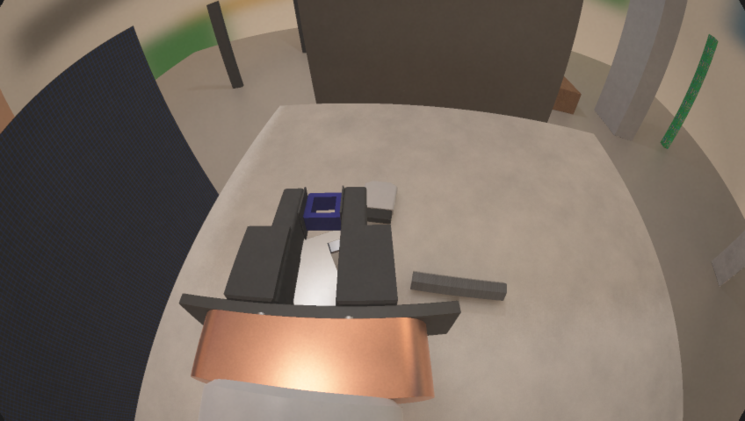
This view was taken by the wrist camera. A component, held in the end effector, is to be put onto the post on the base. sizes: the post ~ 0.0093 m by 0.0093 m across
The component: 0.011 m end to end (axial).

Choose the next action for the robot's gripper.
Tilt the component's top 6° left and 7° closer to the camera, pivoting on its bottom. Turn it 19° counterclockwise, as seen from its top. Move the component 5 mm closer to the camera. Then guide it straight on.

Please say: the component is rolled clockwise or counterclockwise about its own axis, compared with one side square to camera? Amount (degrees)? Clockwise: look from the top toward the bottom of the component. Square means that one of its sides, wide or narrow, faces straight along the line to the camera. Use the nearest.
13° clockwise

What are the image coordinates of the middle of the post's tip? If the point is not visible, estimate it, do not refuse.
x=335, y=245

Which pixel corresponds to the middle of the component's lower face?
x=326, y=218

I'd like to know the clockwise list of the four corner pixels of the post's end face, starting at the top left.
x=328, y=242, x=339, y=239, x=342, y=248, x=331, y=252

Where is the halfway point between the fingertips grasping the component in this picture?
x=326, y=200

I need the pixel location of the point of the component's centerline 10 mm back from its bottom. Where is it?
x=324, y=205

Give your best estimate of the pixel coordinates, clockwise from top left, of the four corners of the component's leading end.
x=311, y=206, x=344, y=205, x=342, y=230, x=306, y=231

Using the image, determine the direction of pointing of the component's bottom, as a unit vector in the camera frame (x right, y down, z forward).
[0.01, 0.73, 0.68]

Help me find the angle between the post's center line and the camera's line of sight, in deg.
32

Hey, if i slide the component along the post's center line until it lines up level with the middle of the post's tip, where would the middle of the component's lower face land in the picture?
x=333, y=239
